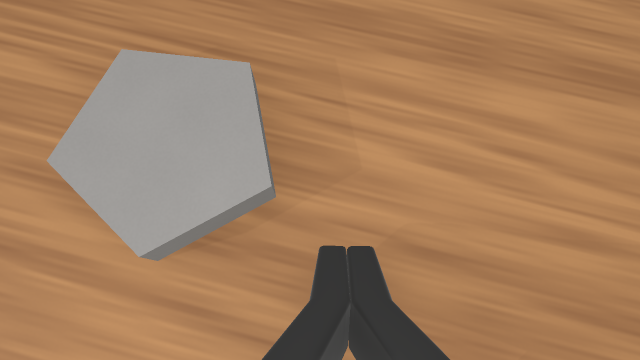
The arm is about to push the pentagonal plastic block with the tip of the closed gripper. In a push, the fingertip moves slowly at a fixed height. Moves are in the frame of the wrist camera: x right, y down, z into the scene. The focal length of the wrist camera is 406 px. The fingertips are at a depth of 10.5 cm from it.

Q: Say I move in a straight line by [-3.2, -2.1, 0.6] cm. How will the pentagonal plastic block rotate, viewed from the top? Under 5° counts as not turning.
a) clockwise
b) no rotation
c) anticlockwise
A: b

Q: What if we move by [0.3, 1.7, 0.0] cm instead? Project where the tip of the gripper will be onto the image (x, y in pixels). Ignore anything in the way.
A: [355, 338]

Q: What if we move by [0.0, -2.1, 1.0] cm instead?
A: [343, 188]
